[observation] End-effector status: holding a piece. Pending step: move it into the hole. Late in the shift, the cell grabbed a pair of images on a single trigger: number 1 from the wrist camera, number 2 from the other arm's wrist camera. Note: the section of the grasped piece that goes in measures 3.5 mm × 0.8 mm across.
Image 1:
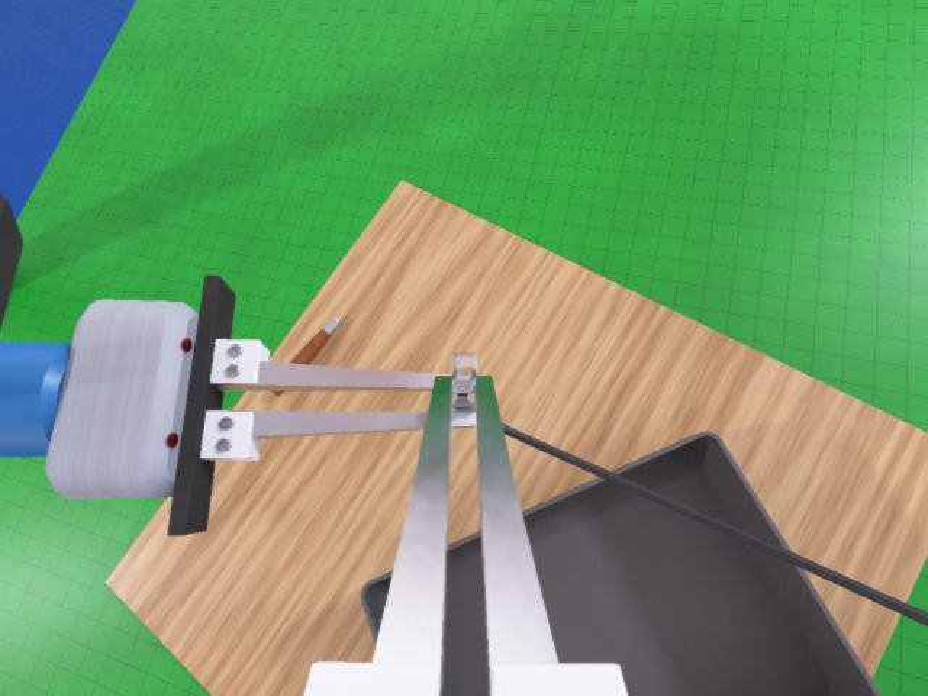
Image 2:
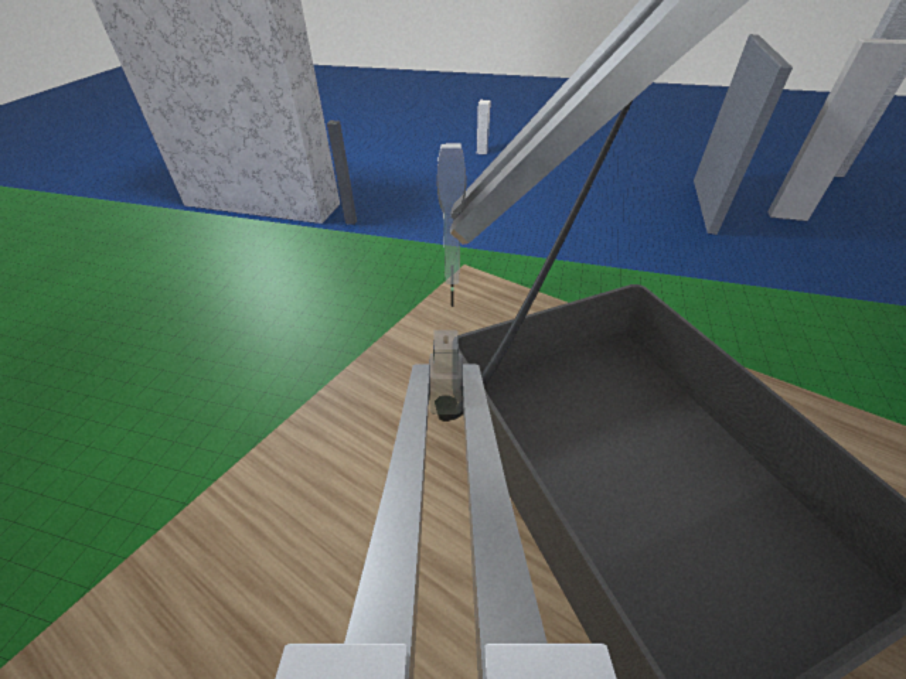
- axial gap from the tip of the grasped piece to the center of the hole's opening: 11.6 mm
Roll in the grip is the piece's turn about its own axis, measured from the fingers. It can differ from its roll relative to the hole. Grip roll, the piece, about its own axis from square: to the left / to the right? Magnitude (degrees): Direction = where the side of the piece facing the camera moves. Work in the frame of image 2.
Can't tell exactly from this view: somewhere between 10 degrees left and 27 degrees right. A closer look or another angle would help.
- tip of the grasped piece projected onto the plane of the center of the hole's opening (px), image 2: [452, 339]
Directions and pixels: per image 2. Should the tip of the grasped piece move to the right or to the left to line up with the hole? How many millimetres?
left, 1.8 mm
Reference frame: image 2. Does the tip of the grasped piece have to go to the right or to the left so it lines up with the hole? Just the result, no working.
left
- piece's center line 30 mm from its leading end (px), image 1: [463, 369]
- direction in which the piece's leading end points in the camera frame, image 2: [0.02, 0.82, 0.57]
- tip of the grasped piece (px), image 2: [452, 303]
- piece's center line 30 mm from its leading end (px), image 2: [451, 188]
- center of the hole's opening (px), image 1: [462, 394]
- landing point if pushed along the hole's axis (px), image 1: [462, 398]
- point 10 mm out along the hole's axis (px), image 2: [445, 309]
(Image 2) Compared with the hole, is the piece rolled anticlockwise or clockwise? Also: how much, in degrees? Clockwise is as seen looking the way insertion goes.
Unclear from this view: probably between 23 degrees clockwise and 14 degrees anticlockwise. A closer look or another angle would help.
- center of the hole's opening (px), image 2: [445, 339]
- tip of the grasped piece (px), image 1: [462, 392]
